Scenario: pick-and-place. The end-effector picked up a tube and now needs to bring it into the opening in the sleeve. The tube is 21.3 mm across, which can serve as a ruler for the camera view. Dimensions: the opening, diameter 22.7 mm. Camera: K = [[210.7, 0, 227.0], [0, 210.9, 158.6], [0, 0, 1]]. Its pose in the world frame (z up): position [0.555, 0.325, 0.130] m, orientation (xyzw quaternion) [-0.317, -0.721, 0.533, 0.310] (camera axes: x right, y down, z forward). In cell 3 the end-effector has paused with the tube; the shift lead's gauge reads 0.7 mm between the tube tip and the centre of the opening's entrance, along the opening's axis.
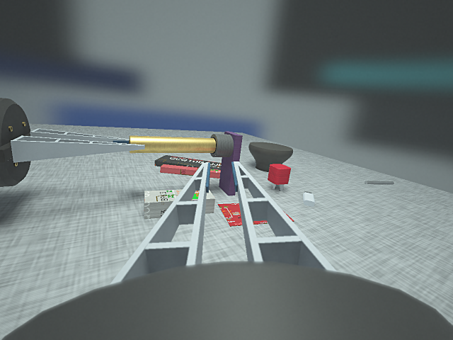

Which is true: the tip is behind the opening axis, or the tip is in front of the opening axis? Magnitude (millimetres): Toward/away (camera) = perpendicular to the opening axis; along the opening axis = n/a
Can't tell exactly from this view: somewhere between 7 mm in front and 9 mm behind. A closer look or another angle would help.
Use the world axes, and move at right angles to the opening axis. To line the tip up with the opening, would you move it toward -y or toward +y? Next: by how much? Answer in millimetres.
Can't tell exactly from this view: somewhere between 7 mm -y and 10 mm +y. A closer look or another angle would help.
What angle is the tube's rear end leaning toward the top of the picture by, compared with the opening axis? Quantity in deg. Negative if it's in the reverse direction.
-1
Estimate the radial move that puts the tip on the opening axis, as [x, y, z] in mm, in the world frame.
[0.0, 0.0, 0.0]
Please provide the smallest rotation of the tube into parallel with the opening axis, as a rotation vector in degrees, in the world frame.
[0, 0, -3]
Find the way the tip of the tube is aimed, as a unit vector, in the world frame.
[-0.91, 0.42, 0.00]
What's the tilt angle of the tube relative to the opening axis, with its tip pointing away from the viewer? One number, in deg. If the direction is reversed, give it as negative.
+3
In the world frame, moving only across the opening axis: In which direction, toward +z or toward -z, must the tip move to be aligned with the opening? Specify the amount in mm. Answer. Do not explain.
0 mm
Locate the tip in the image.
(212, 145)
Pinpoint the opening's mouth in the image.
(213, 145)
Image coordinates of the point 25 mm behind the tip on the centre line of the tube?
(196, 145)
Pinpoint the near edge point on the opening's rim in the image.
(216, 145)
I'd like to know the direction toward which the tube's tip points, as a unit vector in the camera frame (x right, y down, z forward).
[0.88, -0.02, 0.47]
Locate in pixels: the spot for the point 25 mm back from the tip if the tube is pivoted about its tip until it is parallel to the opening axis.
(196, 145)
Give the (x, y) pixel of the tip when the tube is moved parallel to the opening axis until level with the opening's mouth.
(213, 145)
